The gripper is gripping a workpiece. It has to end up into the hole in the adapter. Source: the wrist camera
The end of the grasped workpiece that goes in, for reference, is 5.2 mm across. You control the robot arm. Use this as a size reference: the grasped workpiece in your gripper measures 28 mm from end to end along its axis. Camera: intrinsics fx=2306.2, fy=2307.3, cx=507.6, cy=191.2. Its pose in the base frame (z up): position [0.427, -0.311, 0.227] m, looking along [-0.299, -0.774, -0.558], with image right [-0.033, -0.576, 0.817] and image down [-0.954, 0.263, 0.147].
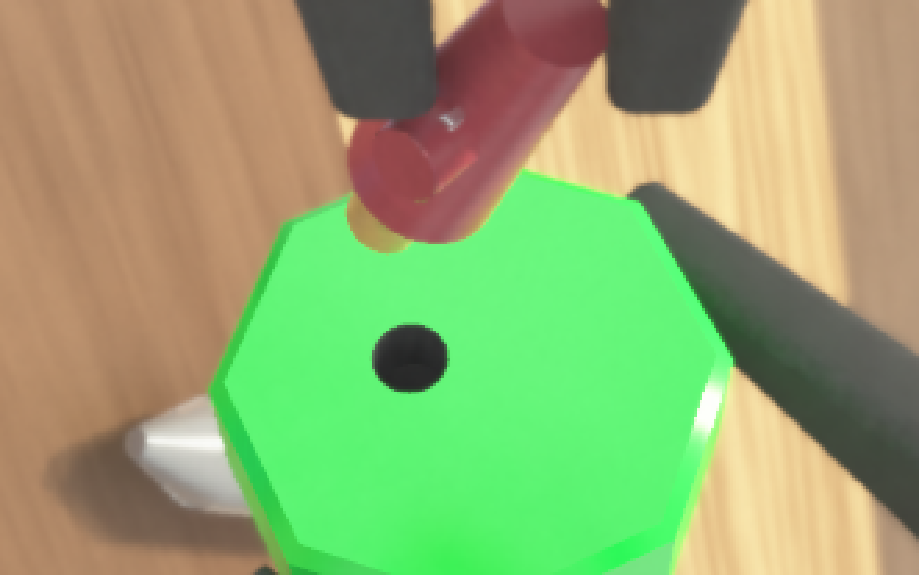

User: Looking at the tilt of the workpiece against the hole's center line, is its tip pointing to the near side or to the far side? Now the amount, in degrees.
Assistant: far side, 3 degrees

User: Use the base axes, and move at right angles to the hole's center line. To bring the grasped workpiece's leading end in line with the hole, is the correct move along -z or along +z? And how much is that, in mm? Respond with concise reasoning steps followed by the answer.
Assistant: Move right ≈ 1.1 mm, along [0.05, -0.64, 0.77]
Move to the far side ≈ 3.8 mm, along [0.68, -0.54, -0.49]
z: 1.1 × 0.77 + 3.8 × -0.49 = -1.0 mm
Answer: -z, 1.0 mm

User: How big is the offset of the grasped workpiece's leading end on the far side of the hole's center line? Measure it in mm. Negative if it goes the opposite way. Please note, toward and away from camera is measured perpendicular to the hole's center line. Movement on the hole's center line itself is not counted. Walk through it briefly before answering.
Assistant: Tip at (380, 220), hole at (410, 358)
Gap along the axis ≈ 30.1 mm
Pushed straight in, it lands at (400, 402)
Its miss has a component of 43.2 px to the near side
Scale that way ≈ 11.45 px/mm
Offset = 43.2 / 11.45 = 3.8 mm
Answer: -3.8

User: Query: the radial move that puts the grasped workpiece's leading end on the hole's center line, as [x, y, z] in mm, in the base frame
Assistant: [2.6, -2.8, -1.0]

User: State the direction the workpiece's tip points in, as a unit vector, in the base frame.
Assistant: [-0.64, -0.27, -0.72]

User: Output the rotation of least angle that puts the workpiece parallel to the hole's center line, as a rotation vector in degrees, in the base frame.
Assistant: [-17, 15, 9]

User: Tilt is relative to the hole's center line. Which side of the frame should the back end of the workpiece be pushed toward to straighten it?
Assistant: Left

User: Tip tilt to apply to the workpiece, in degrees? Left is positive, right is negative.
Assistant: -24°

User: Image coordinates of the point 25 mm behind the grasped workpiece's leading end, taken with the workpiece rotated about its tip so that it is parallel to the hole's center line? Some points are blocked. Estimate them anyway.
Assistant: (359, 14)
